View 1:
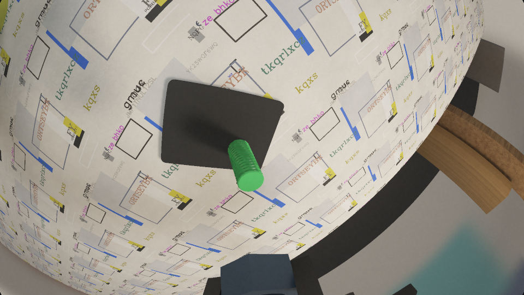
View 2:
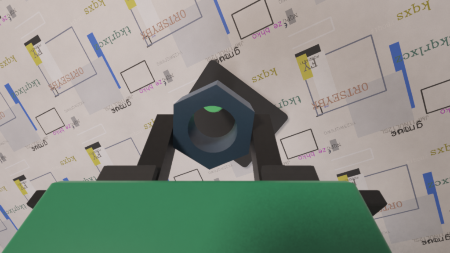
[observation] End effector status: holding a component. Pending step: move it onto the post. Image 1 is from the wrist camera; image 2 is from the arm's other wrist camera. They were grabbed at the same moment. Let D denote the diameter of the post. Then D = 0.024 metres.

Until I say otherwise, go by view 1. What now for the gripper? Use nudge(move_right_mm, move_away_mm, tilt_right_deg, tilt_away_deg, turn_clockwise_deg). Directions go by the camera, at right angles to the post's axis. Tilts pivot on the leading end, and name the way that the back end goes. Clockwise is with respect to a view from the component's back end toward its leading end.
nudge(15.7, 0.1, 8, 4, 0)
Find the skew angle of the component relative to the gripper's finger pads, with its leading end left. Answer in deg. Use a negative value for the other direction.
0
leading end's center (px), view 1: [258, 268]
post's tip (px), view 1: [251, 182]
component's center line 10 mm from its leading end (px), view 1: [260, 283]
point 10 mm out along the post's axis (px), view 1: [254, 190]
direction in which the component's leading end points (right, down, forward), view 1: [-0.15, -0.50, 0.86]
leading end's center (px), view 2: [214, 118]
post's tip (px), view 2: [212, 100]
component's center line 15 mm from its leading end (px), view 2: [213, 126]
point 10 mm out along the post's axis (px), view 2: [210, 101]
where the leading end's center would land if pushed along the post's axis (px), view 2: [228, 103]
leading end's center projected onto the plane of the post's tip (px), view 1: [233, 187]
